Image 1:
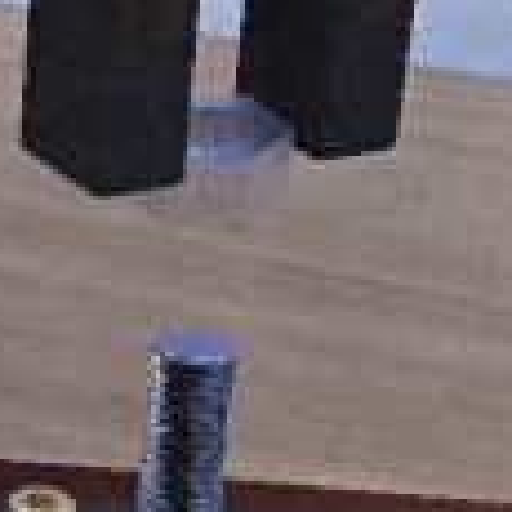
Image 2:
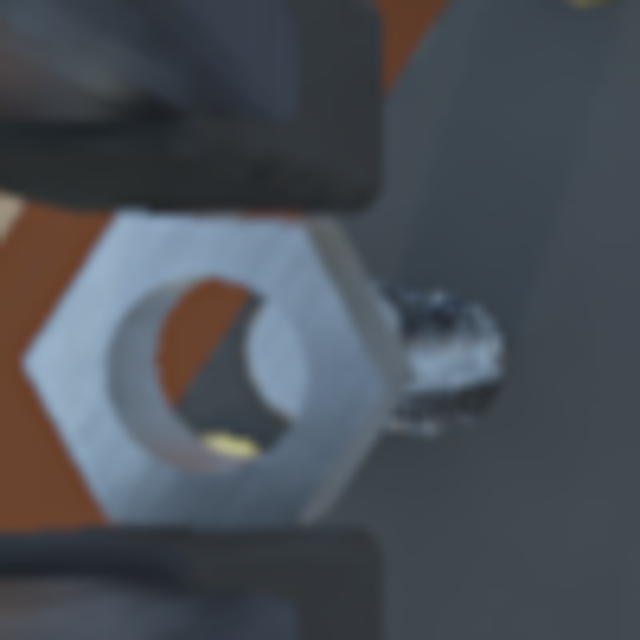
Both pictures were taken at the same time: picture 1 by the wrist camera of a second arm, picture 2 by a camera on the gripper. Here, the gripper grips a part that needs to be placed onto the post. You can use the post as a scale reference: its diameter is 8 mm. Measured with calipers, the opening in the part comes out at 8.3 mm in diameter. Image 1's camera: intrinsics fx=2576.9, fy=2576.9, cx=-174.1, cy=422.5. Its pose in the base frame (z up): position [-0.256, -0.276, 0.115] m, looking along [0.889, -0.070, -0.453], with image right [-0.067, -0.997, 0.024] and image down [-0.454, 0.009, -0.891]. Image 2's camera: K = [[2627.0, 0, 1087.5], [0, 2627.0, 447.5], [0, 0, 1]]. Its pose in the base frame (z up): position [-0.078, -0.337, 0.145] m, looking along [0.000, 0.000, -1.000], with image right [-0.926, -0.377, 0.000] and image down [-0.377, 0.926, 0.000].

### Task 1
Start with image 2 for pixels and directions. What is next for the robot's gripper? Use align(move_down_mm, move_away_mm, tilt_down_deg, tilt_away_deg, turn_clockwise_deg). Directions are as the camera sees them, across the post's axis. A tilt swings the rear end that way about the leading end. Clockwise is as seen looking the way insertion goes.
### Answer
align(-0.9, 1.4, -6, 3, 0)
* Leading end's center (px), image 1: (206, 195)
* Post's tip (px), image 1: (194, 342)
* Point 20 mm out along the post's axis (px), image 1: (214, 140)
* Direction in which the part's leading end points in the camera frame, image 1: [0.06, 0.85, 0.53]
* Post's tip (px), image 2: (322, 349)
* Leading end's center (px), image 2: (249, 361)
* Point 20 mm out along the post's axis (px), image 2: (185, 332)
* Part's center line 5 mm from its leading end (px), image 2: (217, 371)
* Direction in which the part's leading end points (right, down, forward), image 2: [-0.05, -0.11, 0.99]
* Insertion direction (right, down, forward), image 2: [0.00, 0.00, 1.00]
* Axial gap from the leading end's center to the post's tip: 15.3 mm
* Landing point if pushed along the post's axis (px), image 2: (347, 371)
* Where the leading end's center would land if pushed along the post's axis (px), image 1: (191, 349)
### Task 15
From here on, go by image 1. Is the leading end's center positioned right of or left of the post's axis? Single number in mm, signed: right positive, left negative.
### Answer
-0.2
